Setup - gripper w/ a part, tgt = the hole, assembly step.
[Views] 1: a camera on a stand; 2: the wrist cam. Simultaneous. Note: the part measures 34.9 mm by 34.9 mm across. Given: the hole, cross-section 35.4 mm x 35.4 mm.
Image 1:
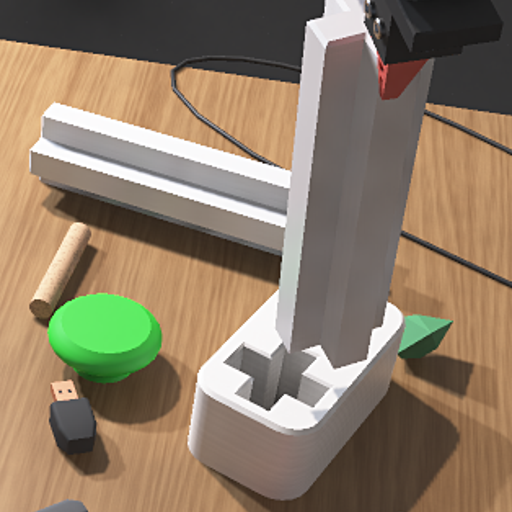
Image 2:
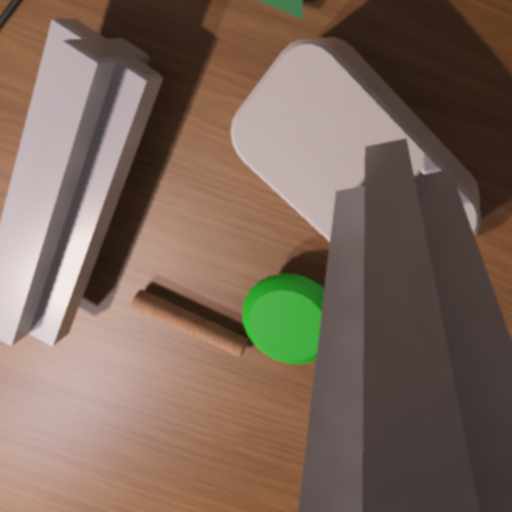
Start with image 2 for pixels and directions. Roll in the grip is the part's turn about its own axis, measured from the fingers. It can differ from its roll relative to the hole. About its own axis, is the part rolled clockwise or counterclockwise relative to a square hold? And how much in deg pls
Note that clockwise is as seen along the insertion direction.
Counterclockwise, 9 degrees
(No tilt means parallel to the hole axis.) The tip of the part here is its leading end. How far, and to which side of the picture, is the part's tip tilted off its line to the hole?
10° to the left
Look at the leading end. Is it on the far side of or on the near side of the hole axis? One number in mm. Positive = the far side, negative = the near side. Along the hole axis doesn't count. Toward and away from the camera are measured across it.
-13.8
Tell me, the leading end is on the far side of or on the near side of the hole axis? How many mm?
Near side, 13.8 mm
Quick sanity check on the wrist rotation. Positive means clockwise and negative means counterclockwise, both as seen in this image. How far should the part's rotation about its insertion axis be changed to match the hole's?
-36°
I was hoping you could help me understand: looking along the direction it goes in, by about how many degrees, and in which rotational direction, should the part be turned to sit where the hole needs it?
36° counterclockwise
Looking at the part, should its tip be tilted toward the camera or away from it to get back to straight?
away
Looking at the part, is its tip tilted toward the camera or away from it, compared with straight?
toward
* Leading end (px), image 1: (328, 329)
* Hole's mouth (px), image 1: (278, 374)
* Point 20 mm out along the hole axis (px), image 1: (287, 332)
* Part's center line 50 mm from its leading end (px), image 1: (343, 230)
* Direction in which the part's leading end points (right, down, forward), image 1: [0.04, 0.63, 0.78]
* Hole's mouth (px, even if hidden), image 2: (397, 220)
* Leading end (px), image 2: (396, 197)
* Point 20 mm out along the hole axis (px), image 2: (391, 239)
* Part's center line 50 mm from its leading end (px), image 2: (405, 280)
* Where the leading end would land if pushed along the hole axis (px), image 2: (402, 180)
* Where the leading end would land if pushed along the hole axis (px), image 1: (317, 375)
